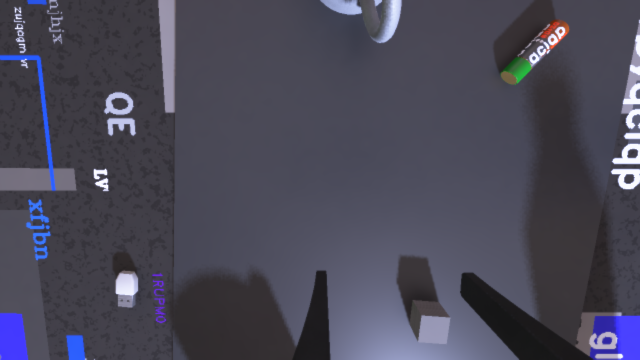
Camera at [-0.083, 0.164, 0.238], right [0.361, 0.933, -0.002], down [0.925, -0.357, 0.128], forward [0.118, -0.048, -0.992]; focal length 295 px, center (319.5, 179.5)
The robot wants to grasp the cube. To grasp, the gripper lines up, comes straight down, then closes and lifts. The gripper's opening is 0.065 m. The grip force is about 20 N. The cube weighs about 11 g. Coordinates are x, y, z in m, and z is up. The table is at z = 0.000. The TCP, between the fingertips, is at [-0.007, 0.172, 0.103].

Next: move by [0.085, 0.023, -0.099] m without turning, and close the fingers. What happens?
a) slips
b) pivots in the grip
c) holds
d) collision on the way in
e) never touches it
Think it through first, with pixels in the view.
Open fingertips: [385, 305] and [462, 306]
Their height above the table: 0.004 m
Way in: clear.
The fingers overlap it by 0.019 m from their tips.
Width at the pads: 0.022 m
Once gripped, the pads press on it head-on.
Weight: about 11 g
Center of mass: [428, 321], 0.009 m horizontally from the middle of where it's gripped
The pads can hold that.
Answer: c
